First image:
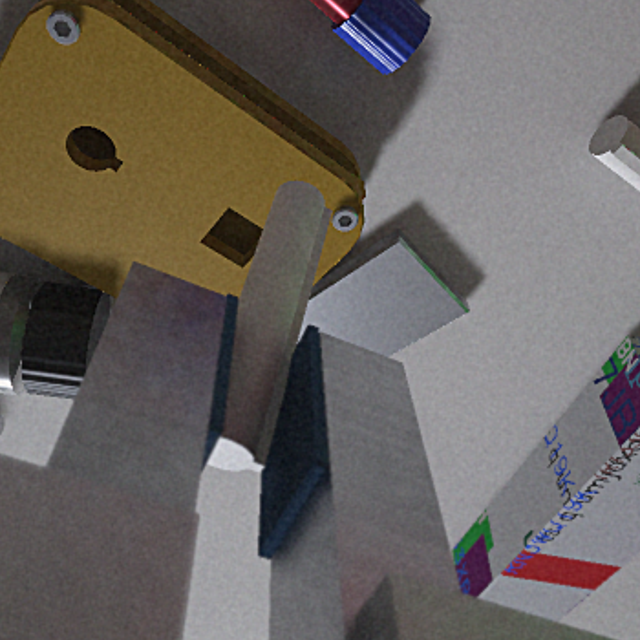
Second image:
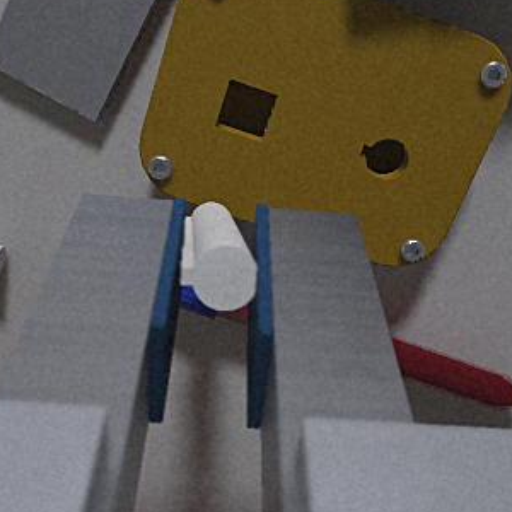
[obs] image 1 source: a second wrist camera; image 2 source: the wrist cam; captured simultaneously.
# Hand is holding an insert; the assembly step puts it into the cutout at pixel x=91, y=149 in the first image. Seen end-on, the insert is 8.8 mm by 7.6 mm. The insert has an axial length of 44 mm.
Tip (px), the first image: (299, 200)
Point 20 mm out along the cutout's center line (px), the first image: (57, 218)
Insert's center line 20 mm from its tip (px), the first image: (269, 299)
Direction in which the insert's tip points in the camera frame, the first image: [0.21, -0.77, 0.60]
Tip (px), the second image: (211, 223)
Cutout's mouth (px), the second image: (387, 159)
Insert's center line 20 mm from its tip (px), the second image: (216, 242)
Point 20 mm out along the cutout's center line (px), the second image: (408, 191)
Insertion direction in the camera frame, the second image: [0.02, -0.35, 0.94]
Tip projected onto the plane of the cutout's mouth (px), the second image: (216, 203)
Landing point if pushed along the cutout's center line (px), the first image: (301, 162)
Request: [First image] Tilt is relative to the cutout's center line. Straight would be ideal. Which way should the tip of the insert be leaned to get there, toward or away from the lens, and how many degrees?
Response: Away from the lens, 12°
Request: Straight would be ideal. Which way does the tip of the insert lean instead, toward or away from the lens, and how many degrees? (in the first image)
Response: Toward the lens, 12°
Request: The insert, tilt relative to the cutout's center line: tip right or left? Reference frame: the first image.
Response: Right
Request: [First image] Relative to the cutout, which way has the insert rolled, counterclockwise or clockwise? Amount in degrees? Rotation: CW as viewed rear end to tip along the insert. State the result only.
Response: 14 deg counterclockwise
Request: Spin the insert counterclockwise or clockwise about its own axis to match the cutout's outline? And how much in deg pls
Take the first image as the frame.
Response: 14 deg clockwise
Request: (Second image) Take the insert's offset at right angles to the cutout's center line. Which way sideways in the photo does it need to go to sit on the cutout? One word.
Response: right
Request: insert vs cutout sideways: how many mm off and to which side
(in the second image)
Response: 34 mm, left
